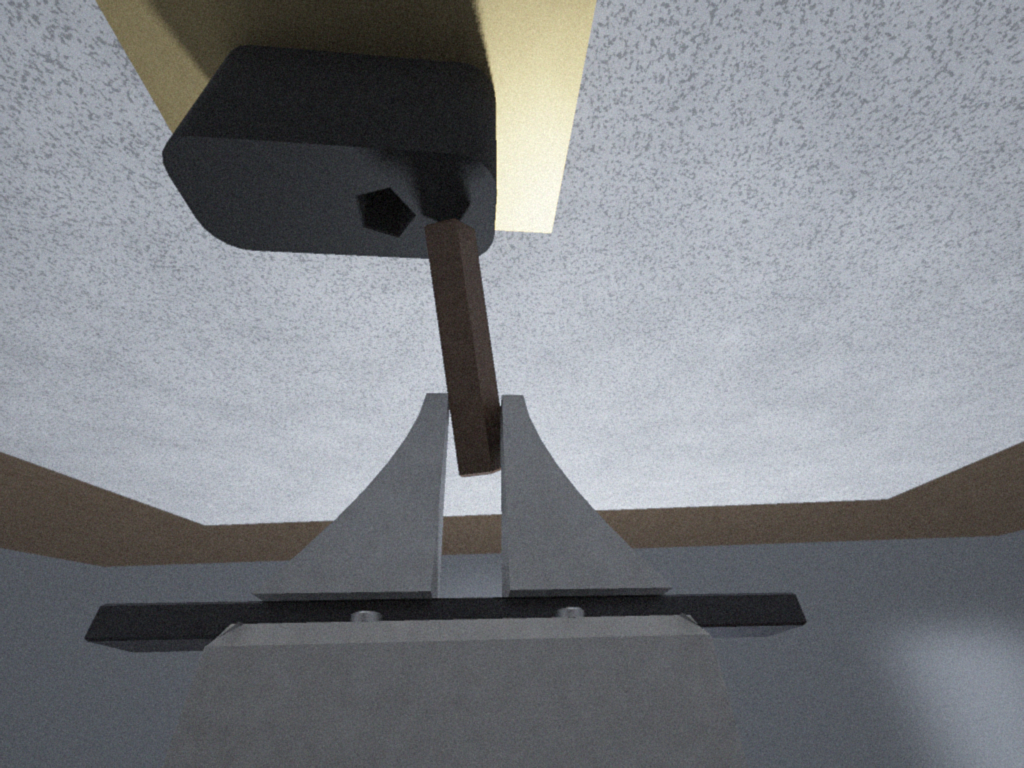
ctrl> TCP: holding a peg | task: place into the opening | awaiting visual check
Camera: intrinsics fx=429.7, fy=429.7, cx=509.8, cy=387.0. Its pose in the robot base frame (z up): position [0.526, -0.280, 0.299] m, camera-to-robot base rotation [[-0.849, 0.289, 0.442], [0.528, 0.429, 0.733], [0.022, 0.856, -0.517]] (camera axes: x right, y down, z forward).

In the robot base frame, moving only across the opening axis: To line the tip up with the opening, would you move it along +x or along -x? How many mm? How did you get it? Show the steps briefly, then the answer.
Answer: Move right ≈ -17.8 mm, along [-0.66, 0.75, 0.00]
Move farther from the camera ≈ 4.2 mm, along [0.75, 0.66, 0.00]
x: -17.8 × -0.66 + 4.2 × 0.75 = 14.9 mm
Answer: +x, 14.9 mm
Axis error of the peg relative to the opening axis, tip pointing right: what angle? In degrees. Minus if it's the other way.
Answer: -15
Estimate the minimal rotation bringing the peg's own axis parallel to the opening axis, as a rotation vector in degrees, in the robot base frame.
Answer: [28, -9, 0]
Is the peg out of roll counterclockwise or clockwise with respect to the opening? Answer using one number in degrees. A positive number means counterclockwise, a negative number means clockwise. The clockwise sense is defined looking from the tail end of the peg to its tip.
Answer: 0
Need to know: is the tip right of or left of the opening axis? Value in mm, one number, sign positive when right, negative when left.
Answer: 17.8
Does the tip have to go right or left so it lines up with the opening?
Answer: left
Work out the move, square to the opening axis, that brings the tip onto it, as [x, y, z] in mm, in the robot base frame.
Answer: [14.9, -10.6, 0.0]
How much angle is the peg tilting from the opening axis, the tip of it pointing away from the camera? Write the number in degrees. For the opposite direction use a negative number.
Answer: -26
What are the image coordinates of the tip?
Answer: (447, 229)
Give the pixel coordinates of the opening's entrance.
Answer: (384, 213)
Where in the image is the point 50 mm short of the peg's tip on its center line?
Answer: (471, 402)
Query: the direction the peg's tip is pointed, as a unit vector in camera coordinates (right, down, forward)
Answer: [-0.14, -0.99, 0.04]
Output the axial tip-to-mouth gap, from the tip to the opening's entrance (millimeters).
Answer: 5.8 mm
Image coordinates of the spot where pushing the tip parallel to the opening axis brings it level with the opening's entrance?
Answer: (448, 215)
